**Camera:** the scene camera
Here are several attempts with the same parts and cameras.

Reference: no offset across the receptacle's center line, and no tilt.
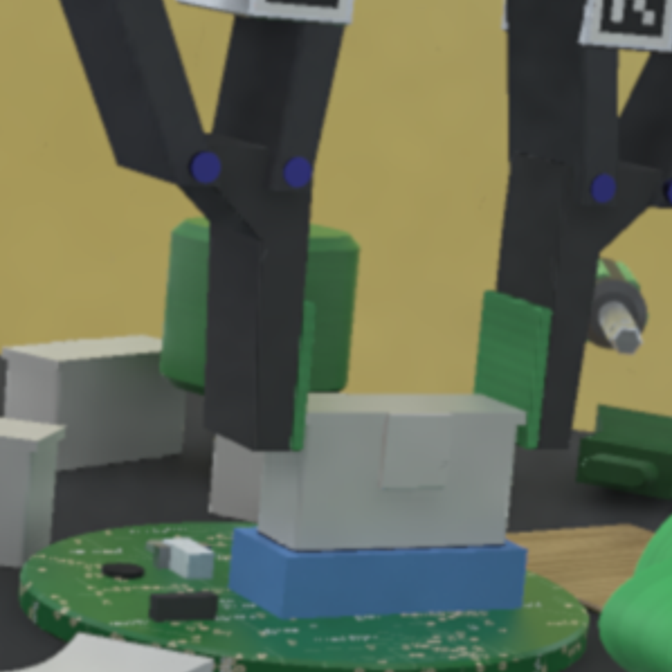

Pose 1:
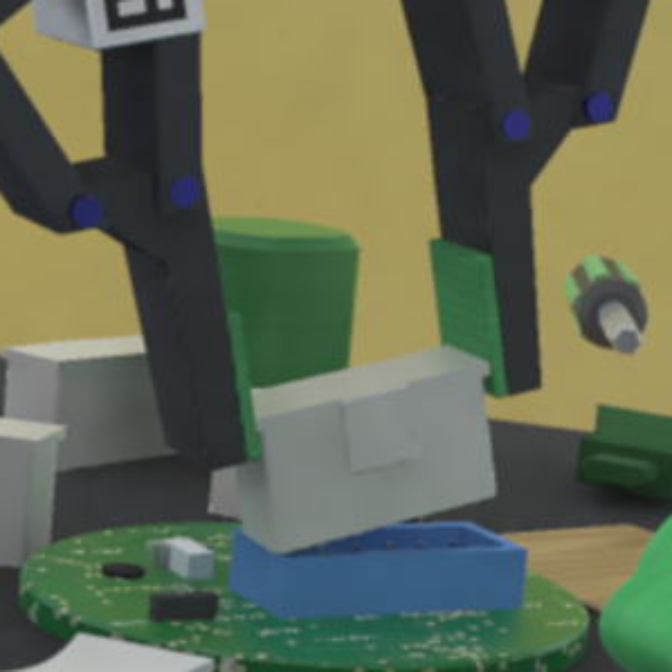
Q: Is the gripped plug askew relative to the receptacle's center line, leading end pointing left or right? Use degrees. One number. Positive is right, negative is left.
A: +12.3

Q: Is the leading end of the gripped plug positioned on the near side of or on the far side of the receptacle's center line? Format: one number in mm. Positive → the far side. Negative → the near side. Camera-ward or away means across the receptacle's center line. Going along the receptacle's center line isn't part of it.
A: -6

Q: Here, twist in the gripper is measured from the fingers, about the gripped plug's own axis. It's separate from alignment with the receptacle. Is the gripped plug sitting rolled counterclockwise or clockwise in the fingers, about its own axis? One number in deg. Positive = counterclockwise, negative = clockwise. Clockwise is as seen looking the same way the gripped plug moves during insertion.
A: 0.0

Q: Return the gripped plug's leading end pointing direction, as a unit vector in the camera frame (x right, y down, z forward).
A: [0.09, 0.95, 0.30]

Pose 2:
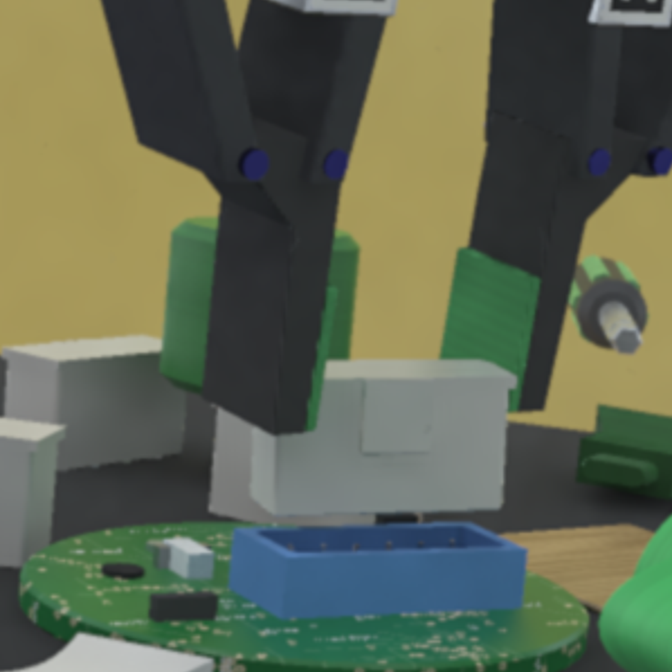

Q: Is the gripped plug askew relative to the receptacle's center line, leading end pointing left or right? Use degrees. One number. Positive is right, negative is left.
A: +2.6

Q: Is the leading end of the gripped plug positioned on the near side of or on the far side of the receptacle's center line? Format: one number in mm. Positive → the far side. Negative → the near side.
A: +3

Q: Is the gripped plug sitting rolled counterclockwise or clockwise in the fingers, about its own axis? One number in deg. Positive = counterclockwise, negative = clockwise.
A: -21.8

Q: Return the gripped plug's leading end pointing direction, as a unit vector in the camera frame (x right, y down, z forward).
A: [-0.07, 0.98, 0.20]

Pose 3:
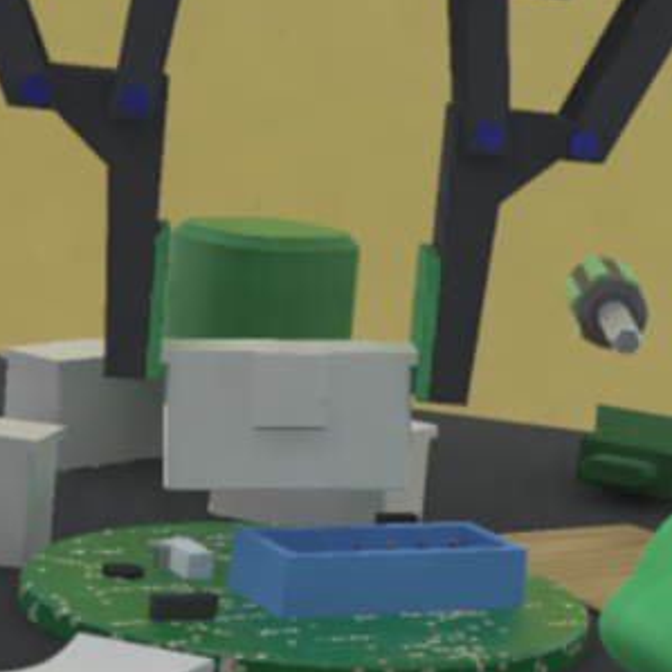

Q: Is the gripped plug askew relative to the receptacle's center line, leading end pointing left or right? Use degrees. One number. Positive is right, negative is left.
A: +4.5

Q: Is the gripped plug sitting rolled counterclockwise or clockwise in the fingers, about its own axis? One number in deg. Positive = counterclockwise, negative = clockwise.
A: -0.1

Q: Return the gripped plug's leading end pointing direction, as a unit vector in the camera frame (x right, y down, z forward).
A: [-0.03, 0.99, 0.15]

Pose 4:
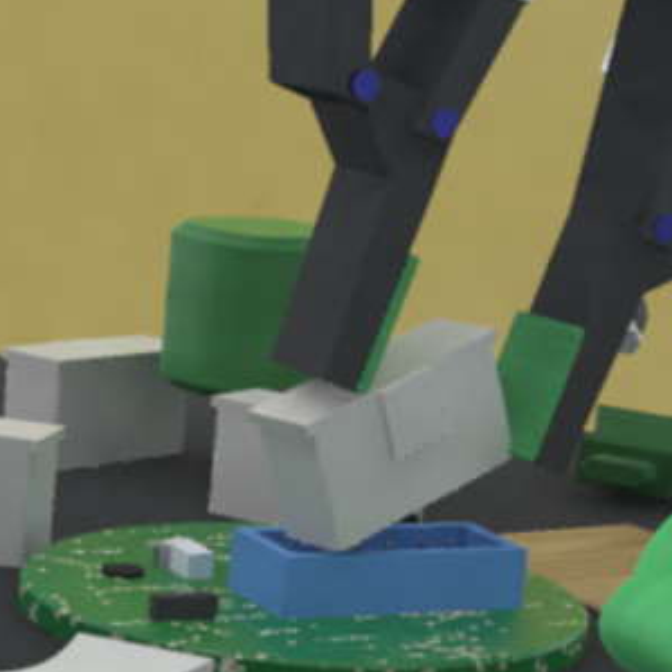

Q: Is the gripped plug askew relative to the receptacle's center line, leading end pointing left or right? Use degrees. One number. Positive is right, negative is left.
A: +17.1

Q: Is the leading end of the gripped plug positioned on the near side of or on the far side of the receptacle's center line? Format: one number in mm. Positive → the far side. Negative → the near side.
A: 0

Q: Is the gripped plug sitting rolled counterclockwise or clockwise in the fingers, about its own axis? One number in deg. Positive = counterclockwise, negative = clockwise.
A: +13.0

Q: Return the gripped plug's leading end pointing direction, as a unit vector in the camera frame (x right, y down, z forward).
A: [0.17, 0.91, 0.38]

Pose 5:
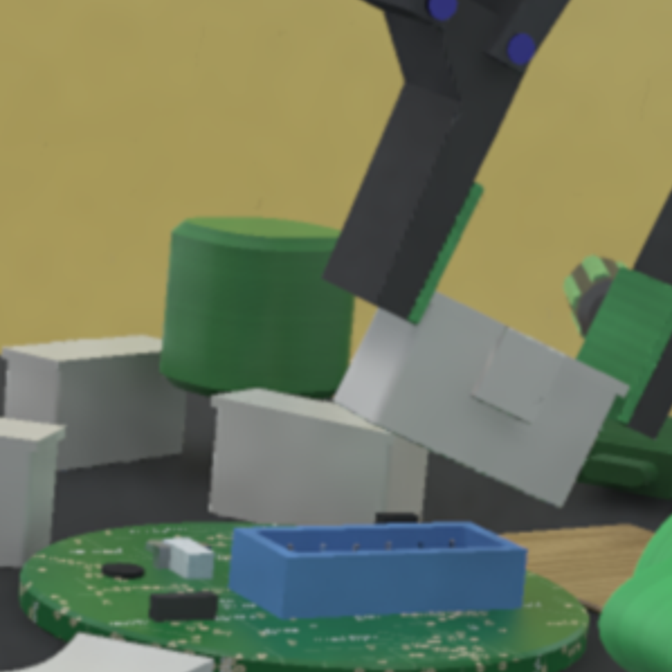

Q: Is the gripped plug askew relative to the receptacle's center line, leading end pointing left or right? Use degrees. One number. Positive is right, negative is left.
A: -20.2

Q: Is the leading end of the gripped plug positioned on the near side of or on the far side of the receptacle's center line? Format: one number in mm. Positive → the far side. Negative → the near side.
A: -13

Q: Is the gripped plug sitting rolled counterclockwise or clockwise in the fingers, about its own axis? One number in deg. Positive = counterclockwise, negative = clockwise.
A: 0.0

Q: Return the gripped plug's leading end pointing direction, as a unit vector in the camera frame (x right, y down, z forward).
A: [-0.44, 0.90, 0.00]
